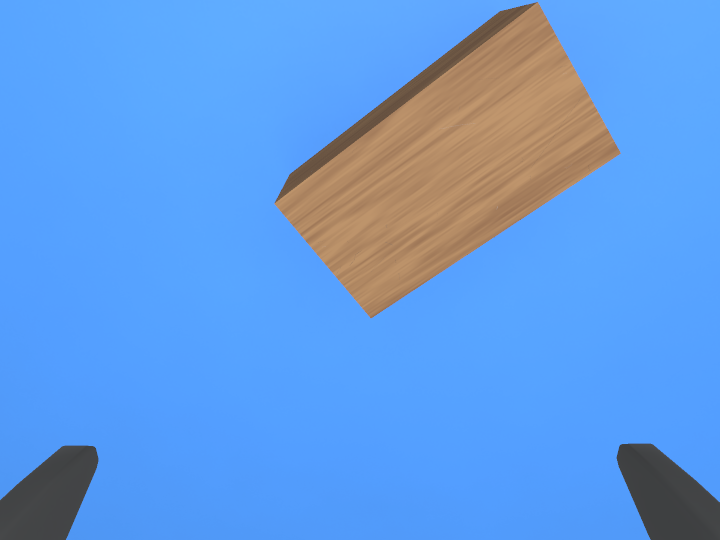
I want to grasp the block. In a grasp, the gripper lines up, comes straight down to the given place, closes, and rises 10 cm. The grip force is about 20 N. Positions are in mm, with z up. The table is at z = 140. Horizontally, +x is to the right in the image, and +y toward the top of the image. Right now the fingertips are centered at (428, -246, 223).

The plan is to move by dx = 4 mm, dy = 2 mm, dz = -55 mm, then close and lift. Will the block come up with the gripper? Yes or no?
No

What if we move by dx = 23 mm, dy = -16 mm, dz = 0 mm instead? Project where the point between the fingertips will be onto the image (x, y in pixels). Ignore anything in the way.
(476, 513)

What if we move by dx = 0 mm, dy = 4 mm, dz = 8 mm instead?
(358, 469)

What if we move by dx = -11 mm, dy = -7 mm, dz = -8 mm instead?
(302, 452)

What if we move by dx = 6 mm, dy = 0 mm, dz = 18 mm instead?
(395, 534)
